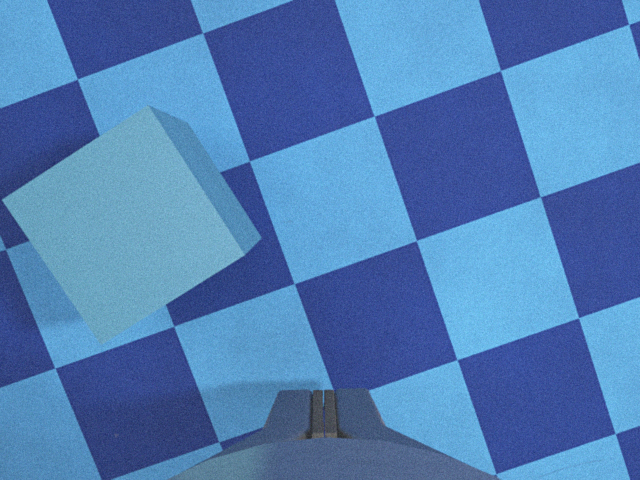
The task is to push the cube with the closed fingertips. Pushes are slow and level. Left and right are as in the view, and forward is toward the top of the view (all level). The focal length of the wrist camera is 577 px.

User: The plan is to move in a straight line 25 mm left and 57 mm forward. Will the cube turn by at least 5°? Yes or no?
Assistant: Yes

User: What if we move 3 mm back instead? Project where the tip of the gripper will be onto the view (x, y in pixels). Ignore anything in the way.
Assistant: [324, 437]
